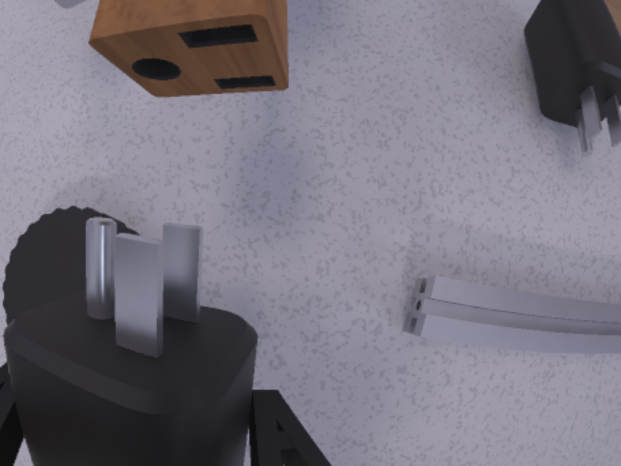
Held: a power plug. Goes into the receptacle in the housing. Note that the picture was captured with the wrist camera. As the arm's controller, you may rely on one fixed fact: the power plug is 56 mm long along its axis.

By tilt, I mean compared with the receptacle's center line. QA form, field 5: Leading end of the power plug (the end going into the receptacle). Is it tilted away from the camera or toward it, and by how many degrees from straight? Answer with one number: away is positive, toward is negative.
-9°
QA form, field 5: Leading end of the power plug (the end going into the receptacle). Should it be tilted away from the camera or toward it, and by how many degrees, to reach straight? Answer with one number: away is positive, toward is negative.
9°
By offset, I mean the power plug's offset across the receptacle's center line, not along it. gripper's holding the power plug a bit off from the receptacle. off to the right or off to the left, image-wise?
to the left
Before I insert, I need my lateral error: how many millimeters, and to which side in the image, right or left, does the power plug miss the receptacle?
6.4 mm, left
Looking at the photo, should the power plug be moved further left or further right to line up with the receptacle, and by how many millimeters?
Further right, 6.4 mm
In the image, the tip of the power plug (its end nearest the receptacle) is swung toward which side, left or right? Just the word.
left
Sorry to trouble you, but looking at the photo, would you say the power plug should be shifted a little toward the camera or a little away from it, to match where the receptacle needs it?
toward
